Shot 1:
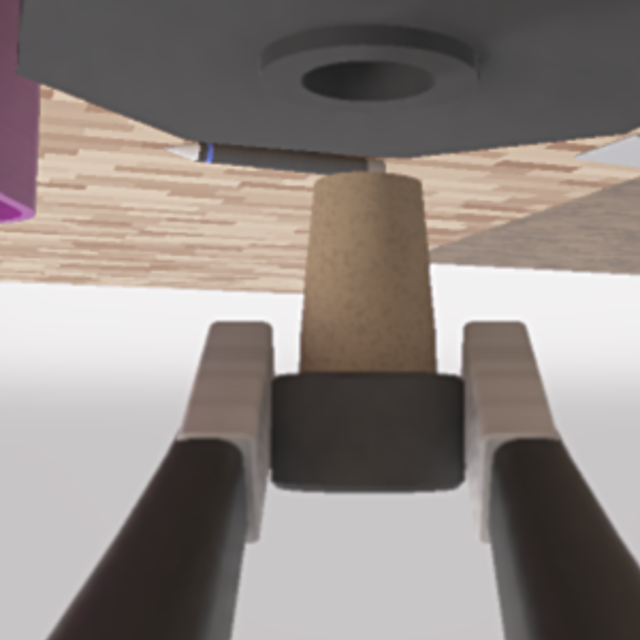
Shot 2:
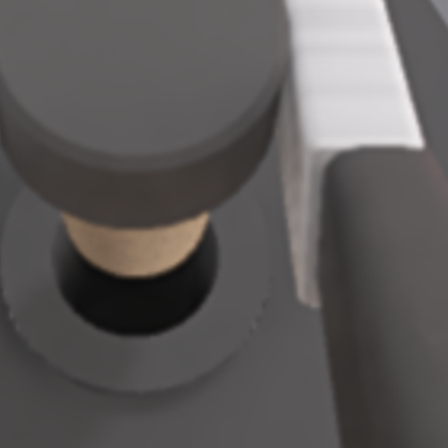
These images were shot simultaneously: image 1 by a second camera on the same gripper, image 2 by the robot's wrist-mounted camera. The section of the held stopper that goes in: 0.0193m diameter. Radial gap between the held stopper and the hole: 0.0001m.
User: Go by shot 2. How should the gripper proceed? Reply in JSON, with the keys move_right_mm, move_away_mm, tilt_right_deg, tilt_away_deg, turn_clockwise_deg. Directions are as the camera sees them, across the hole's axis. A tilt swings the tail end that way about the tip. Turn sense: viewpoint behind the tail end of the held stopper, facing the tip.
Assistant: {"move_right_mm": 0.0, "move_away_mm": 0.0, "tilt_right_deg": 0, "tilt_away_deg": 0, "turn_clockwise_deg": 0}
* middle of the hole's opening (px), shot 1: (368,82)
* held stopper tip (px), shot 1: (368,183)
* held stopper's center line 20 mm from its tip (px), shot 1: (368,323)
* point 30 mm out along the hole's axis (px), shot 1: (368,288)
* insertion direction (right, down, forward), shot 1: [0.00, -0.99, 0.12]
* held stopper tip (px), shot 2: (135,207)
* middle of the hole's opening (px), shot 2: (135,255)
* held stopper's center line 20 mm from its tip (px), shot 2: (135,130)
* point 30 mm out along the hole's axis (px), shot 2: (135,151)
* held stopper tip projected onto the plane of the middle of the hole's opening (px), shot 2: (135,255)
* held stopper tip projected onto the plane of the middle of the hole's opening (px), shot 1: (368,82)
